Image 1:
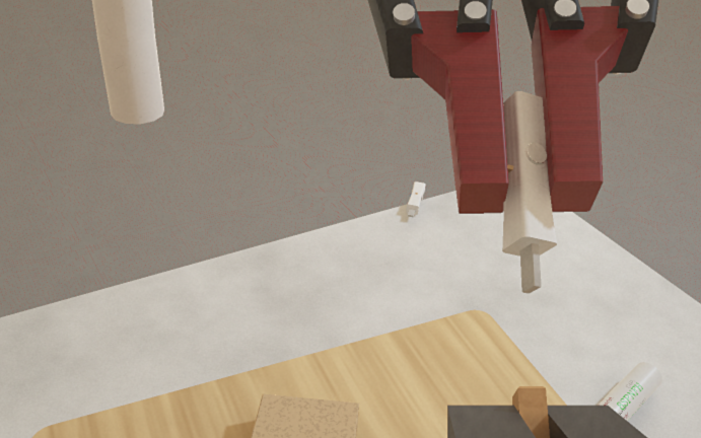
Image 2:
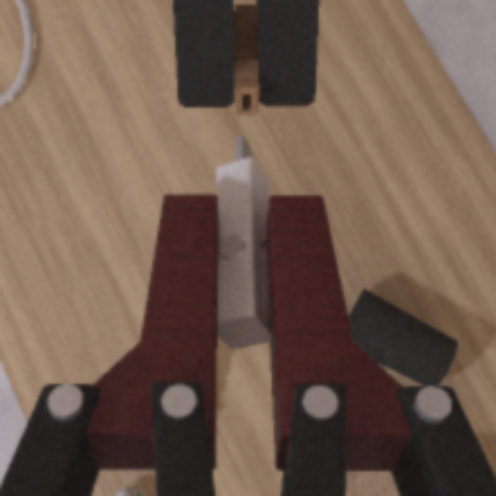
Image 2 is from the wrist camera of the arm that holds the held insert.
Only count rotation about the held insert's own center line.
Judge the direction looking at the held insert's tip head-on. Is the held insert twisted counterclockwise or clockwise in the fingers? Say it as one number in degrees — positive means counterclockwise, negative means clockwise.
-27
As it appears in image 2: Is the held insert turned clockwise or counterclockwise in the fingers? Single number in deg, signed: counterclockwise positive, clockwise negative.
27
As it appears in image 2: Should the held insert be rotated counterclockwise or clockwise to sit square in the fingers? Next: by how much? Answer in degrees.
Clockwise, 27°
